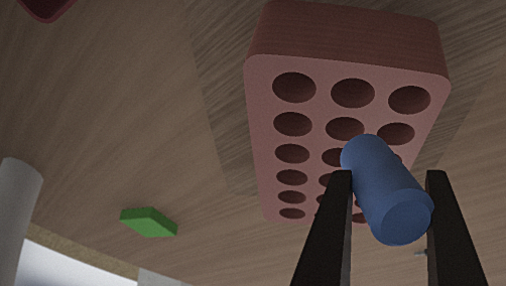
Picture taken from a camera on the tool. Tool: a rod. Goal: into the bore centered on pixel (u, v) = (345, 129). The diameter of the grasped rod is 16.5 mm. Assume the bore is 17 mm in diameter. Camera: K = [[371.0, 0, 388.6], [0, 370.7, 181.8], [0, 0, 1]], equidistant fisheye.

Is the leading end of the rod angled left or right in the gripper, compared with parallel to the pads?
left

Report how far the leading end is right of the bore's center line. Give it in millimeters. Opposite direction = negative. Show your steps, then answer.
Leading end at [363, 155], bore at [345, 129]
Gap along the axis ≈ 30.0 mm
Pushed straight in, it lands at [363, 89]
Its miss has a component of 17.5 px right
Scale that way ≈ 2.49 px/mm
Offset = 17.5 / 2.49 = 7.0 mm
So: 7.0

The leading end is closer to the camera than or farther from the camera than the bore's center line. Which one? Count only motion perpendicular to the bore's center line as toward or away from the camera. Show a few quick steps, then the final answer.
Leading end at [363, 155], bore at [345, 129]
Gap along the axis ≈ 30.0 mm
Pushed straight in, it lands at [363, 89]
Its miss has a component of 40.3 px closer to the camera
Scale that way ≈ 1.62 px/mm
Offset = 40.3 / 1.62 = 24.9 mm
So: closer

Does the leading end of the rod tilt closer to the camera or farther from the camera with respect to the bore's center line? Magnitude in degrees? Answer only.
33° farther
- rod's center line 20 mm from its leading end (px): [380, 182]
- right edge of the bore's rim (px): [364, 129]
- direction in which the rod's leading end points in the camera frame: [-0.30, -0.45, 0.84]
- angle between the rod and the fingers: 33°
